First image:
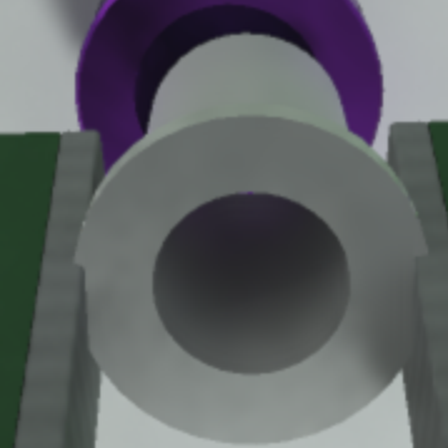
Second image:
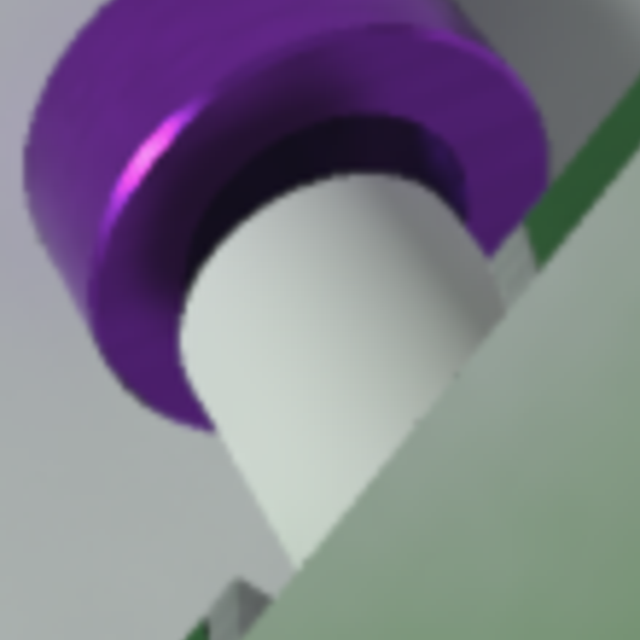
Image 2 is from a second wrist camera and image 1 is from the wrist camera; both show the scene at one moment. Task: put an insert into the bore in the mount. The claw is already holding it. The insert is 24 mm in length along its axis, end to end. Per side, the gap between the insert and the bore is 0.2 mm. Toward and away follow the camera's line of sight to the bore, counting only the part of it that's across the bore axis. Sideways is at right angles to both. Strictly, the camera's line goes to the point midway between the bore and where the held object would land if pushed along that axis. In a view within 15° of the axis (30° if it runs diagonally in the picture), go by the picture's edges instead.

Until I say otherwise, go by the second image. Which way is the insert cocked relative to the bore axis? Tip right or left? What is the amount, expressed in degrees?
0°
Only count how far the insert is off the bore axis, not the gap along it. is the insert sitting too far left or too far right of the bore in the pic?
too far left
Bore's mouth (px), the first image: x=229, y=95
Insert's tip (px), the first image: x=247, y=126
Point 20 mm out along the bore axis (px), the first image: x=228, y=202
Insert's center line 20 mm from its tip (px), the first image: x=250, y=247
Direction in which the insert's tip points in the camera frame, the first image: [0.00, -0.18, 0.98]
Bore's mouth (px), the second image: x=328, y=242
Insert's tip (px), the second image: x=325, y=303
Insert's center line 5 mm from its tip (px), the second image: x=370, y=370
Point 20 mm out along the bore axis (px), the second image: x=518, y=525
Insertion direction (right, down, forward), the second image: [-0.34, -0.46, 0.82]
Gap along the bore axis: 4 mm
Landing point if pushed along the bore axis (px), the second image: x=294, y=256
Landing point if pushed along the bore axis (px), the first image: x=246, y=109
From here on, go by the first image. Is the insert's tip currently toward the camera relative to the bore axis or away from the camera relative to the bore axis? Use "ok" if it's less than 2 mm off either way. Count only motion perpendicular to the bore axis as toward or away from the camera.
ok
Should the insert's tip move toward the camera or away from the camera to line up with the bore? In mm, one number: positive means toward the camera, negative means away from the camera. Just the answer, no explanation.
1
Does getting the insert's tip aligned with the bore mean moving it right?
No
